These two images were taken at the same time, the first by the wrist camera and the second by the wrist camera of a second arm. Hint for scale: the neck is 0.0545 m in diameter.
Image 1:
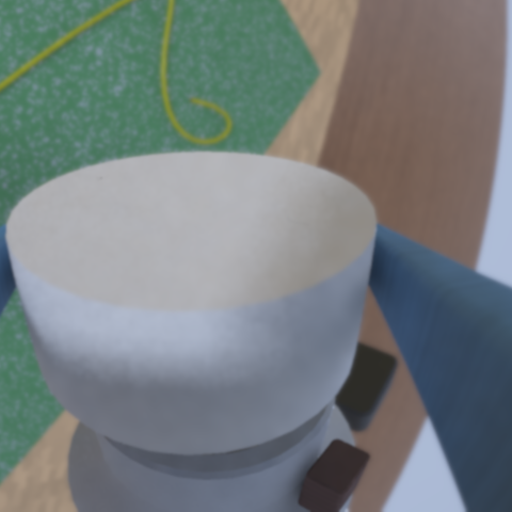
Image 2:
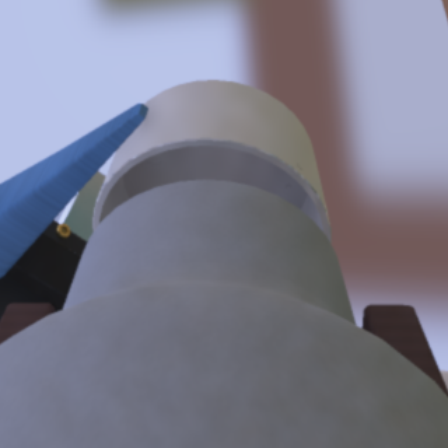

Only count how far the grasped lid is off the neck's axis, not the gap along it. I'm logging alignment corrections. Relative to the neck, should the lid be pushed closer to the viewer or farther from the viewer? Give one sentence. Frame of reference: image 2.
It should be pushed closer to the viewer.
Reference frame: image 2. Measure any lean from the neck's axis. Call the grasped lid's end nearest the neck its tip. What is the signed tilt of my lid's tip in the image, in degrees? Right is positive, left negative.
-2°
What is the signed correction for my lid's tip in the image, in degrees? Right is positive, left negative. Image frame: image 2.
2°
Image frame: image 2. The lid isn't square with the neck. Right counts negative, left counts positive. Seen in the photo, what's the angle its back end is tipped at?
-2°
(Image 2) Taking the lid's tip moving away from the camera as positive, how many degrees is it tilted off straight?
2°
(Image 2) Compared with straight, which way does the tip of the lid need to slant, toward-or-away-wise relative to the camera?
Toward the camera
